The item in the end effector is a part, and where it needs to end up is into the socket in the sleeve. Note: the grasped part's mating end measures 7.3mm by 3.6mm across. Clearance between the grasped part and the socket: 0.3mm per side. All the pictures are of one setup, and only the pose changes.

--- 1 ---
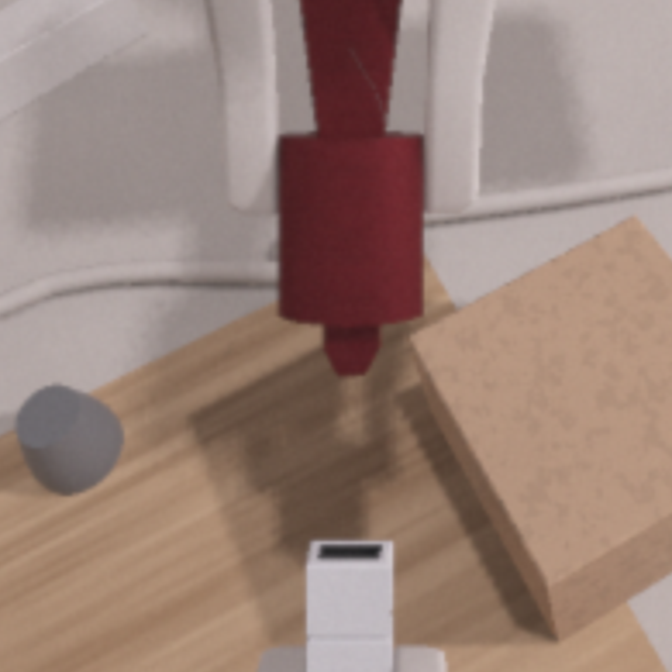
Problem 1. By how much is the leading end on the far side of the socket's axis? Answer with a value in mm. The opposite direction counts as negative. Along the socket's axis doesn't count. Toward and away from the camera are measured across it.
3

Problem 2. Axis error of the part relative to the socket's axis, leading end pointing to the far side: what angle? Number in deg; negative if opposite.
-0.5
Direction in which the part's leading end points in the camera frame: [0.00, 1.00, 0.02]

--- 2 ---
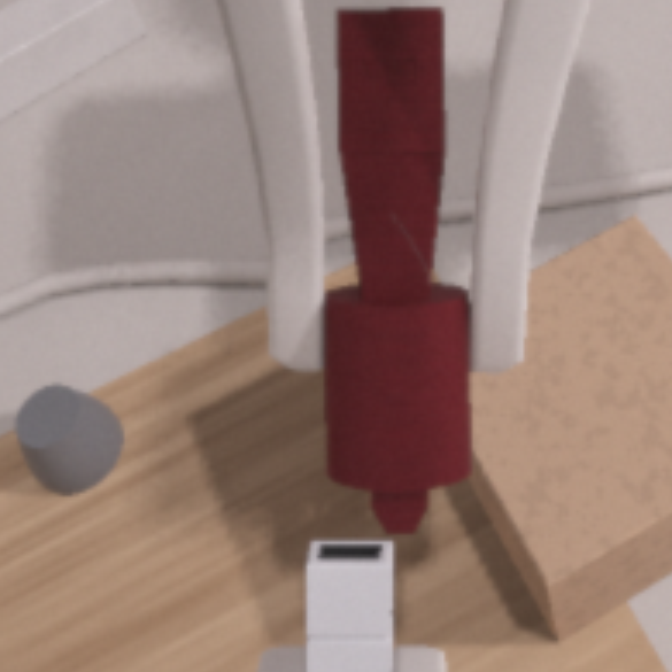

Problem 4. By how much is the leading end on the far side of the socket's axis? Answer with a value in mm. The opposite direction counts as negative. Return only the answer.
2

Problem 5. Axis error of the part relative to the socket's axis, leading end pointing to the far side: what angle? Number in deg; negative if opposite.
0.2
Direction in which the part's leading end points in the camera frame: [0.02, 1.00, 0.03]

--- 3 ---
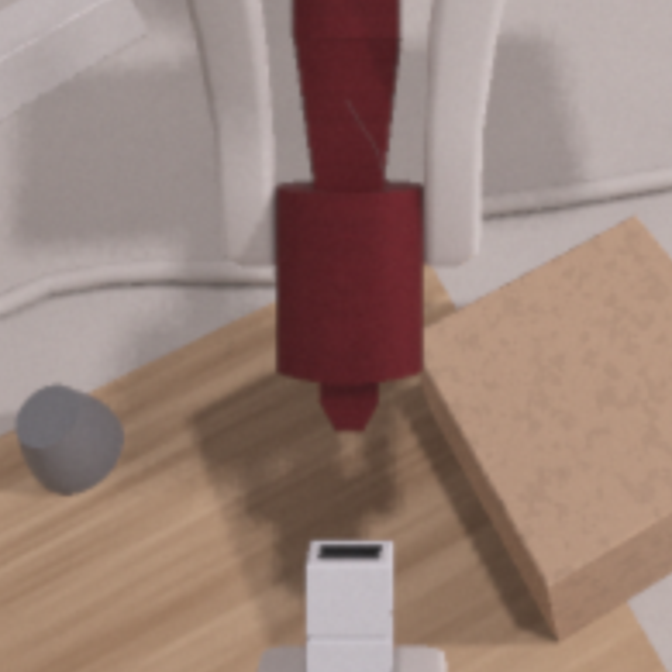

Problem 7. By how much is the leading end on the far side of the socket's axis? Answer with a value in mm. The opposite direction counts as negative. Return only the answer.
0

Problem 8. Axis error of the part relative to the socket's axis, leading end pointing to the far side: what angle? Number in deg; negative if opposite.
0.0

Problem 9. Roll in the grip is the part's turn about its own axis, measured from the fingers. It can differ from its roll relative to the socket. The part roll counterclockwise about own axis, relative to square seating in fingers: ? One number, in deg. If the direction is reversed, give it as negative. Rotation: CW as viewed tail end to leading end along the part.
0.0

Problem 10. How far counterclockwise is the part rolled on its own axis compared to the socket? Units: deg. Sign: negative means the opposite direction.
0.0
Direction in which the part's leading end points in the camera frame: [0.00, 1.00, 0.03]

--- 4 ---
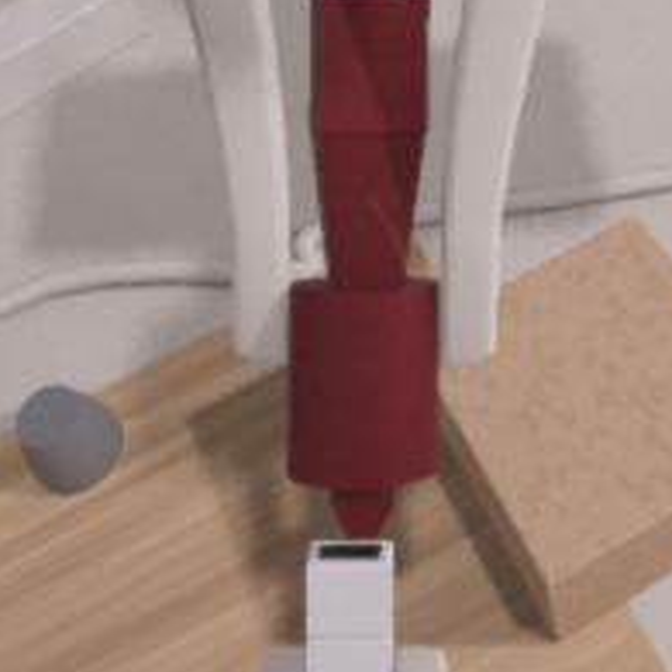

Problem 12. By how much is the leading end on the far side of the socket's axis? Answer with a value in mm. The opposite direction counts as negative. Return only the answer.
-4

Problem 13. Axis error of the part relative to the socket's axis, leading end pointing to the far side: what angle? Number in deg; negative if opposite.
-4.2

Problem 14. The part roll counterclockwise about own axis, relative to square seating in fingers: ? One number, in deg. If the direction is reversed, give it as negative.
12.5

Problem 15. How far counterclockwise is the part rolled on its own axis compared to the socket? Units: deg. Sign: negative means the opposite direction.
12.5
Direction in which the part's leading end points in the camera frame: [-0.01, 1.00, -0.05]

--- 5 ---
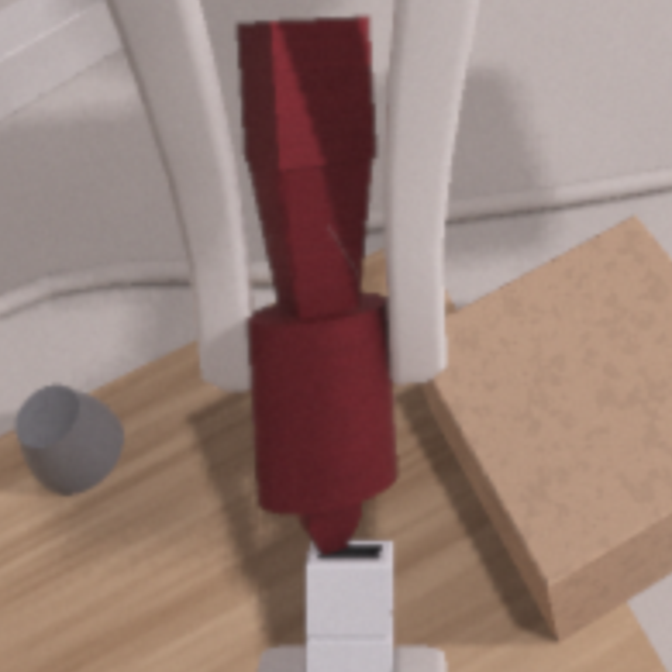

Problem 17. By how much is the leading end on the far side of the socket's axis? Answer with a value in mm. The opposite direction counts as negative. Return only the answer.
0

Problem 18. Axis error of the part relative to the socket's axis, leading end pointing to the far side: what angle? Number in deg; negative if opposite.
0.4
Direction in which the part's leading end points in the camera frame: [0.05, 1.00, 0.04]

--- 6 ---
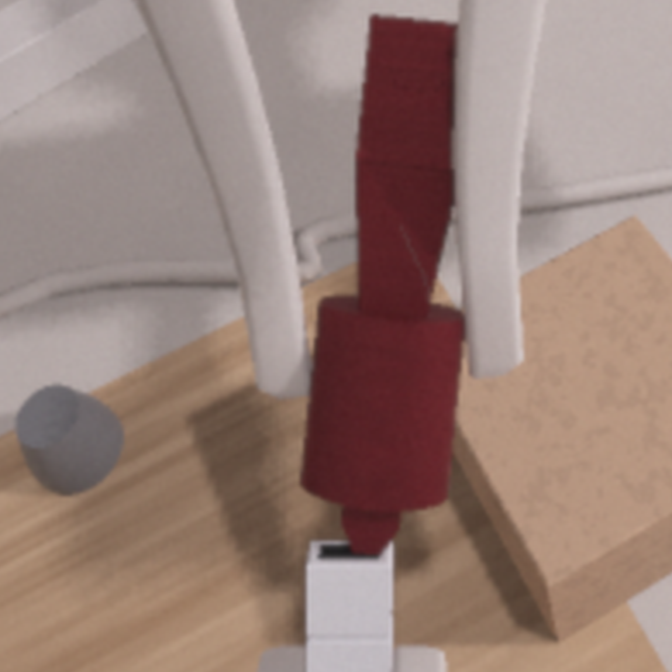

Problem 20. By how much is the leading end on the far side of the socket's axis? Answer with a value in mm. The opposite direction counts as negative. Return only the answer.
-1

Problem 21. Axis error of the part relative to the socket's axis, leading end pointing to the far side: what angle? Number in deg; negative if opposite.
-1.0

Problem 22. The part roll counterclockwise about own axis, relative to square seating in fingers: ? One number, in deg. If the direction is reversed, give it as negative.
0.2

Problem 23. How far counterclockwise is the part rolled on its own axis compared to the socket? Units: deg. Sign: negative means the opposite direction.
0.7
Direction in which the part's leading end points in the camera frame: [-0.10, 0.99, 0.00]

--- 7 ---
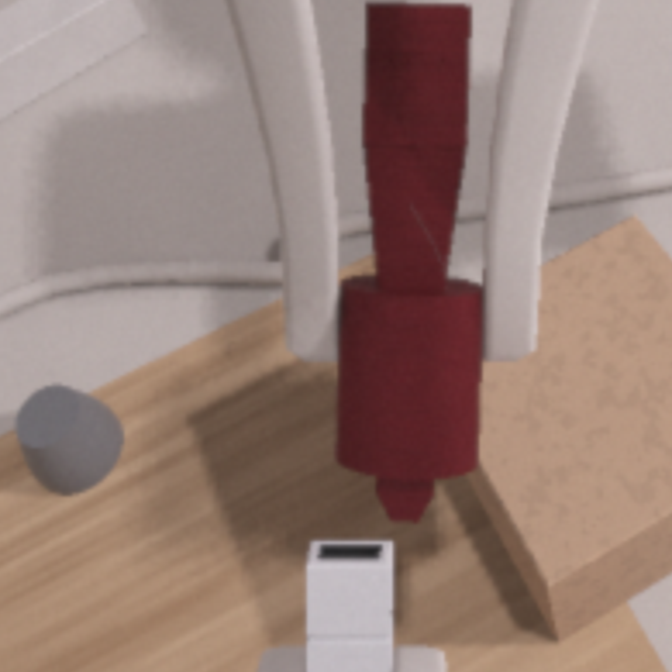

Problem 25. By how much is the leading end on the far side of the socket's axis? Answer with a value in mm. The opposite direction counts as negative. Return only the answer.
4

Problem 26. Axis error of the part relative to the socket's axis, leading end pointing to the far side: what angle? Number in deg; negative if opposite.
0.0
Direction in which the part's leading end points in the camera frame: [-0.03, 1.00, 0.02]
